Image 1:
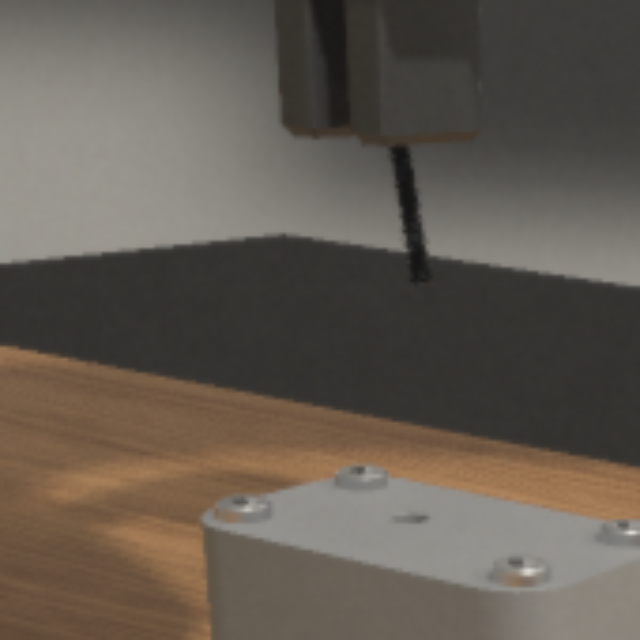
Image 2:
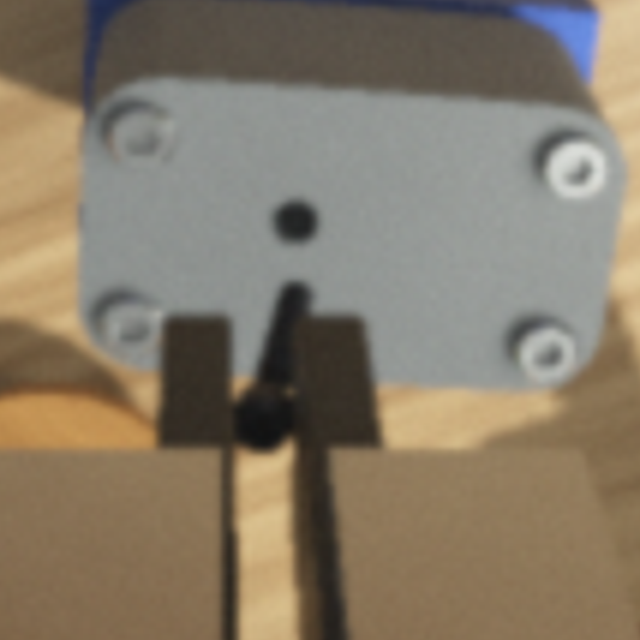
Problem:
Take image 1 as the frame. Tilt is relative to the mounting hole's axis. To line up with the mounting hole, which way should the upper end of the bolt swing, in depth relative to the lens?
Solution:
Toward the lens
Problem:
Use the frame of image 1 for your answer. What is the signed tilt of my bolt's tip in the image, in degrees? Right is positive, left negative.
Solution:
7°
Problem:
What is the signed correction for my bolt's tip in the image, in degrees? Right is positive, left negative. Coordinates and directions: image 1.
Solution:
-7°
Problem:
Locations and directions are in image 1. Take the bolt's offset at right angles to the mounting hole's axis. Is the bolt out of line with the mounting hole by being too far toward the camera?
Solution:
No
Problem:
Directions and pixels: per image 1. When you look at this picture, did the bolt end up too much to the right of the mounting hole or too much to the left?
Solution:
right
